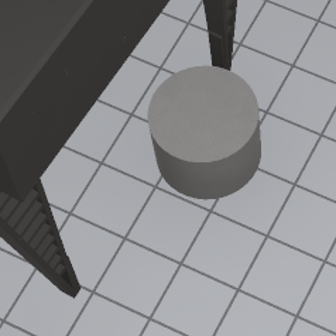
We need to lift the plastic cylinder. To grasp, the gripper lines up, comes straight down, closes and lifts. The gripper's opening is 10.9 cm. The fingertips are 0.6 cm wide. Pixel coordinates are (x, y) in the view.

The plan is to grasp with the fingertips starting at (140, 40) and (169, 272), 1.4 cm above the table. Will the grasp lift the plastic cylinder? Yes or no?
No
